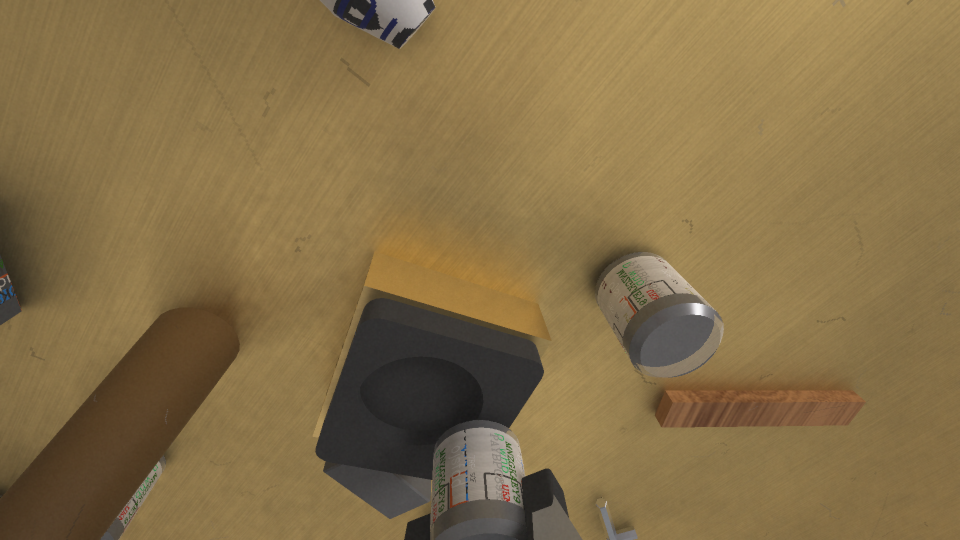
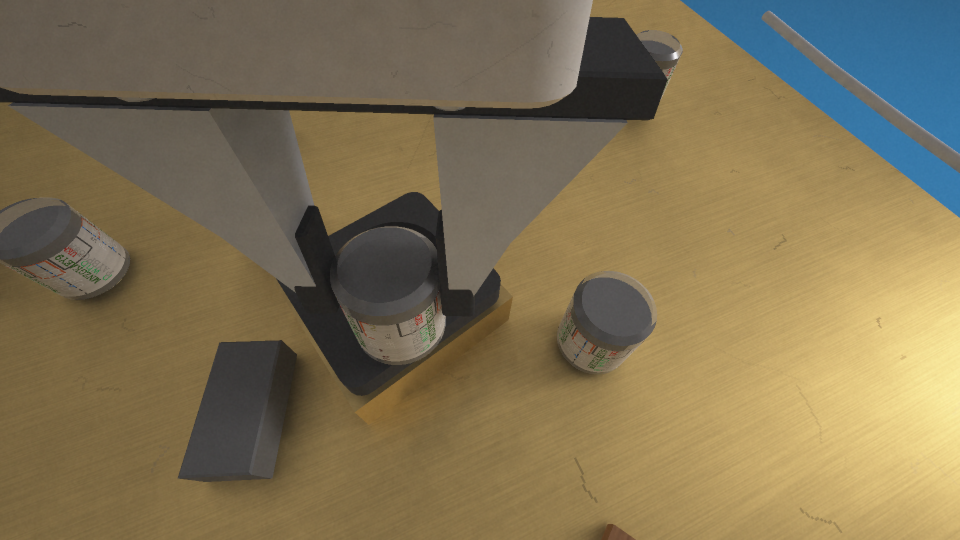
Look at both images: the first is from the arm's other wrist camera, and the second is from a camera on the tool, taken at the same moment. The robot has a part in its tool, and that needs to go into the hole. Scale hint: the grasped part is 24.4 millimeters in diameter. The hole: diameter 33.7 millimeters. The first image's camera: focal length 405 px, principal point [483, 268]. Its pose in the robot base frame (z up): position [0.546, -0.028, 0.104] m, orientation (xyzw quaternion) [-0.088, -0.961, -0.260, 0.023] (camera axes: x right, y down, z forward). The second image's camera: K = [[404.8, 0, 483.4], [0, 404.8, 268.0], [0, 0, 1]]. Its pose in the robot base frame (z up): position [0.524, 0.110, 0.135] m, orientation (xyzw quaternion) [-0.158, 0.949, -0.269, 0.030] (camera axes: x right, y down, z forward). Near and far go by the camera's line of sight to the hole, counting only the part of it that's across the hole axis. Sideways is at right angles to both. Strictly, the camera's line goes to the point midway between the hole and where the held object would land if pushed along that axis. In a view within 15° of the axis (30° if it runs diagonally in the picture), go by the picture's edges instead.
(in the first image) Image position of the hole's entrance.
[420, 404]
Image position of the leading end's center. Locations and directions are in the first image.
[476, 445]
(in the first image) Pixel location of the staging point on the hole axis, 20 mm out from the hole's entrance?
[417, 474]
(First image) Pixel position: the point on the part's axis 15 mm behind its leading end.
[480, 494]
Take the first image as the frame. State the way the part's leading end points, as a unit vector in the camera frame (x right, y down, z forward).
[-0.07, -0.44, 0.89]
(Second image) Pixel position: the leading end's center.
[402, 326]
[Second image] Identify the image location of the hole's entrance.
[392, 264]
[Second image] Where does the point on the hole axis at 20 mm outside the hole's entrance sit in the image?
[380, 225]
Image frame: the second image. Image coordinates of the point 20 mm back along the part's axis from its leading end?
[391, 288]
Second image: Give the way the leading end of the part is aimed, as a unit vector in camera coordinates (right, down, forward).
[-0.04, 0.57, 0.82]
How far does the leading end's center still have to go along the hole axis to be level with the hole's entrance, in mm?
1.8 mm
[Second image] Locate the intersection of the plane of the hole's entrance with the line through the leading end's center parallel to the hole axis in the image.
[403, 328]
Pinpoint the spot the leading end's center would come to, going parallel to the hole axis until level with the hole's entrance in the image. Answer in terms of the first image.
[476, 440]
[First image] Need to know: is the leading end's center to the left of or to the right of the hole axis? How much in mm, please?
15.2 mm right
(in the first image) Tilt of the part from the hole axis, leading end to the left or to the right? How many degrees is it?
1 degree right
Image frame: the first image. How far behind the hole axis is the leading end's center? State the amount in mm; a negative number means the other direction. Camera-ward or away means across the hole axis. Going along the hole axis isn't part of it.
16.1
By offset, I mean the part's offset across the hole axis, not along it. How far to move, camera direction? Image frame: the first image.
16.1 mm toward the camera.
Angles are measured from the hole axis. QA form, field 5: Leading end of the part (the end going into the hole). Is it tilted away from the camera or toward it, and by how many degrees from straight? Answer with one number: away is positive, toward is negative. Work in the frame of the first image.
3°
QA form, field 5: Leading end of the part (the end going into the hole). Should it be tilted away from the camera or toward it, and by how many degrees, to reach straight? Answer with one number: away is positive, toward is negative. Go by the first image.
-3°
